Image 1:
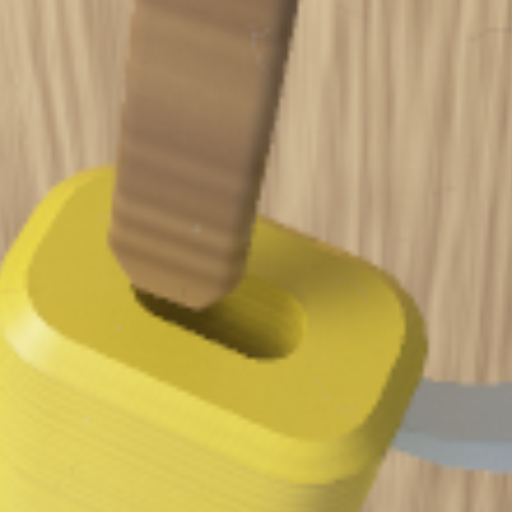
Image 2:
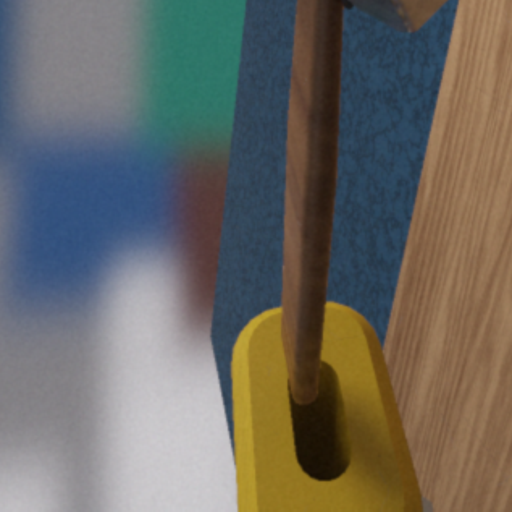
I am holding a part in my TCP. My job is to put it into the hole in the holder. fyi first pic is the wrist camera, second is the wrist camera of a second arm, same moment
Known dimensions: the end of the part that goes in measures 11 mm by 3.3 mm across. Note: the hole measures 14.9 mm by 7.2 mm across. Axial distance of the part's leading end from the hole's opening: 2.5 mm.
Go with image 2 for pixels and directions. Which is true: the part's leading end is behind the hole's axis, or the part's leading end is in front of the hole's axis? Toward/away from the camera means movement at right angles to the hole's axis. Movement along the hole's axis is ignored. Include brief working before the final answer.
Image 2: leading end at (297, 378), hole at (318, 414)
Image 1: leading end at (170, 288), hole at (219, 302)
Let g be the gap along the axis, d the offset away from image 2's camera, and s the offset to the right in image 2
s ≈ -2.7 mm
In image 2 it looks 3.9 mm out along the axis: 0.43 g + 0.9 d + 0.03 s = 3.9
In image 1 it looks -4.0 mm across the axis (right is positive): -0.94 d + 0.34 s = -4.0
Solving: g = 2.4 mm, d = 3.3 mm
Answer: behind
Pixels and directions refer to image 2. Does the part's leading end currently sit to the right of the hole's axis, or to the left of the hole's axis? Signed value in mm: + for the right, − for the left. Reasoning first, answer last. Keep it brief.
Leading end at (297, 378), hole at (318, 414)
Gap along the axis ≈ 2.5 mm
Pushed straight in, it lands at (297, 388)
Its miss has a component of 20.5 px to the left
Scale that way ≈ 7.46 px/mm
Offset = 20.5 / 7.46 = 2.7 mm
Answer: -2.7
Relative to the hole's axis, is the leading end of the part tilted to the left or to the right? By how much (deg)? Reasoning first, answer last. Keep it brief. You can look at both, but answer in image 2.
Leading end at (297, 378)
50 mm back along its center line: (316, 54)
If it were straight, that would be at (290, 68)
The difference has a component of 25.8 px to the right
At about 11.14 px/mm, that's 25.8 / 11.14 = 2.3 mm
Its tail end leans asin(2.3 / 50) = 3° that way, so its leading end points to the left
Answer: 3° left
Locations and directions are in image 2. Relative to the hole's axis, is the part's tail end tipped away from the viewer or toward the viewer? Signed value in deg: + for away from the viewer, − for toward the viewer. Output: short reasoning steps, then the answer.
Leading end at (297, 378)
50 mm back along its center line: (316, 54)
If it were straight, that would be at (290, 68)
The difference has a component of 14.6 px away from the viewer
At about 6.12 px/mm, that's 14.6 / 6.12 = 2.4 mm
Its tail end leans asin(2.4 / 50) = 3° that way, so its leading end points toward the viewer
Answer: 3
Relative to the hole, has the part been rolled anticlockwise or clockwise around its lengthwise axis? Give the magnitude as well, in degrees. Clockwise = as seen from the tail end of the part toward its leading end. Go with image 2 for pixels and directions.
3° anticlockwise
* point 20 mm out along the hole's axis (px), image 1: (254, 157)
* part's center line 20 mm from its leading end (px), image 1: (196, 124)
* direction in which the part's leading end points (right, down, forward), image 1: [0.00, 0.68, 0.74]
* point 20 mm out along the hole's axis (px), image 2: (319, 324)
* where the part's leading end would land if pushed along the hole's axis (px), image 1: (166, 305)
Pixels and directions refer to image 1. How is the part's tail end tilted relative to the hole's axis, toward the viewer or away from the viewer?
away
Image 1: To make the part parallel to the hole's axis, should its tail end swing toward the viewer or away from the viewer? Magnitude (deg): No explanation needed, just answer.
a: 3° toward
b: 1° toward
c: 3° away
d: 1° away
a
